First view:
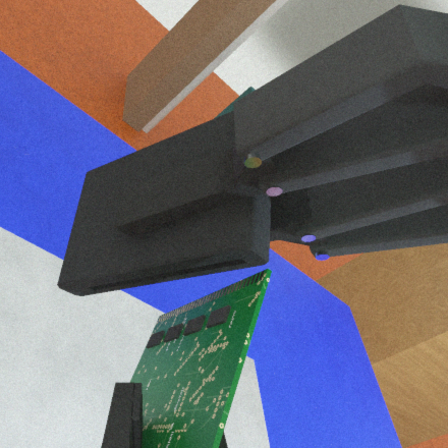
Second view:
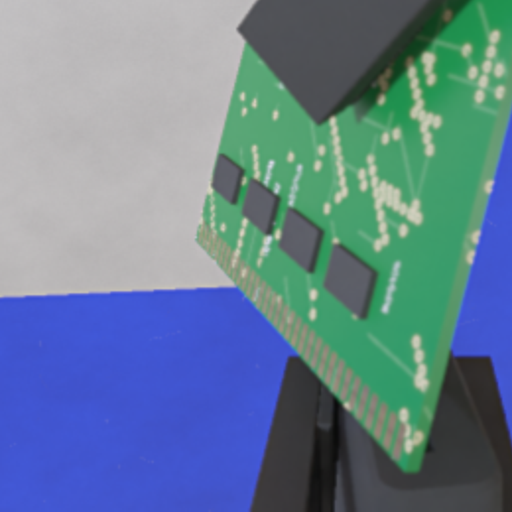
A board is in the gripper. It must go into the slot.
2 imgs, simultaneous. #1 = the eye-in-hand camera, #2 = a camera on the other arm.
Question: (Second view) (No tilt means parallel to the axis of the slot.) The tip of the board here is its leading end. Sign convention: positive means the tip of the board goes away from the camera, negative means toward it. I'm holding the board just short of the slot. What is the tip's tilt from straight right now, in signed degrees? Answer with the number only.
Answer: -7
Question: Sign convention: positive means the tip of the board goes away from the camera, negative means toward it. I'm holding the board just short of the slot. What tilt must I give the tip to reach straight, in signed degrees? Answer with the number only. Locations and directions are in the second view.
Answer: 7
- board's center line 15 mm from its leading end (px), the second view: x=307, y=218
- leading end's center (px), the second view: x=279, y=328
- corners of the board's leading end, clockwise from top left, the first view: x=161, y=314, x=265, y=268, x=269, y=271, x=164, y=316
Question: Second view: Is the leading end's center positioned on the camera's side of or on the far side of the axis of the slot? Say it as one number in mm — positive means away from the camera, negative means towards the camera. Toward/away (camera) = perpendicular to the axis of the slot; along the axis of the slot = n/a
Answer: -11.6
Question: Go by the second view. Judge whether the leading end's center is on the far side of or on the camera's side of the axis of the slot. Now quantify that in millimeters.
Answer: 11.6 mm to the camera's side
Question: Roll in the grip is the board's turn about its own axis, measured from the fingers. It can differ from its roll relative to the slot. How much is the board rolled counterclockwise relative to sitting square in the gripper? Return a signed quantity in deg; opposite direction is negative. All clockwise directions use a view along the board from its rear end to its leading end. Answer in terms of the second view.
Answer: -31
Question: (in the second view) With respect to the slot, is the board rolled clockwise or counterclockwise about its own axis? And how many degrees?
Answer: 21° counterclockwise
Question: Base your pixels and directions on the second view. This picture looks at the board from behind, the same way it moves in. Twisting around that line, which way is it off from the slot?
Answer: Counterclockwise.
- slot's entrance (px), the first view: x=157, y=276
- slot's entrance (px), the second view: x=380, y=308
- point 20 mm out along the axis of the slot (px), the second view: x=377, y=175
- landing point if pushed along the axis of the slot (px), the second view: x=280, y=353
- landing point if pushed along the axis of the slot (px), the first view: x=207, y=287
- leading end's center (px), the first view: x=206, y=296
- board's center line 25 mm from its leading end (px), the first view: x=181, y=362
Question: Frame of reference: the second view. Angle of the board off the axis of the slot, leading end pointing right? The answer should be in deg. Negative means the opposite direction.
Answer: -16
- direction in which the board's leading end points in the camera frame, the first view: [0.38, -0.71, 0.59]
